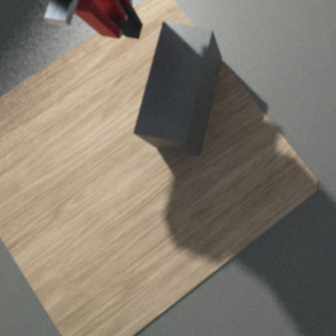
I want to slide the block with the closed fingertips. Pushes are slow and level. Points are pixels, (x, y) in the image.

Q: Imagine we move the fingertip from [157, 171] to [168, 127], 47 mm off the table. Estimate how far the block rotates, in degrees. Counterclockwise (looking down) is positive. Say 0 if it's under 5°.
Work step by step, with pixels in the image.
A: In the image, it goes mostly up.
The center of mass is at [182, 92]. Projected to the push's height, it's at [179, 87].
The push's line passes through the center of mass.
Pushing up, through the center of mass, slides it with almost no turn.
Answer: 0
